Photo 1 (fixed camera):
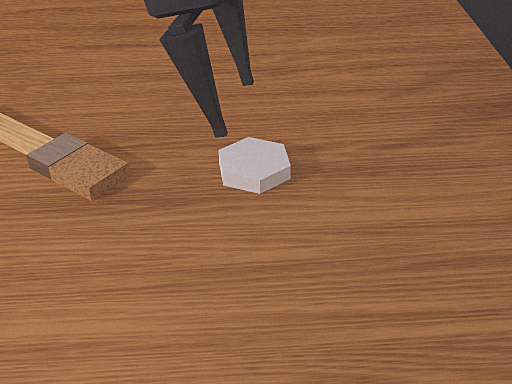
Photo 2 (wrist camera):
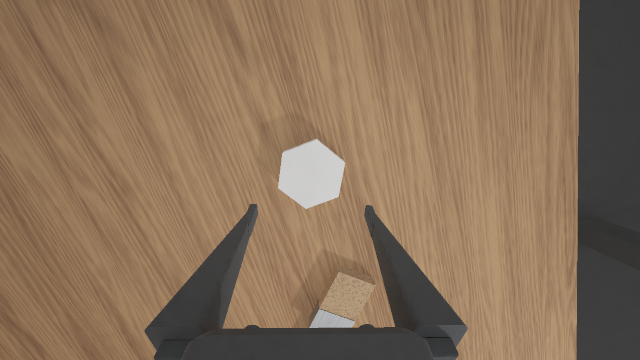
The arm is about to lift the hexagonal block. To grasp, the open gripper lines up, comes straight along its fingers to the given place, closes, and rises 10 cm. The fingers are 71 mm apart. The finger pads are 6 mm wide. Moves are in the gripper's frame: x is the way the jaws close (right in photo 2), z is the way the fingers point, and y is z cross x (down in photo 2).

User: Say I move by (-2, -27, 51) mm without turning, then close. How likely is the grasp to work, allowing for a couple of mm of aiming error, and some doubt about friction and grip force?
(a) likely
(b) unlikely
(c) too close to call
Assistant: b

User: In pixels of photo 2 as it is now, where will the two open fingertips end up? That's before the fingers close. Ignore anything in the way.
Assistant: (266, 142) and (354, 144)

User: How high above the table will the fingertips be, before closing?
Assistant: 12 mm
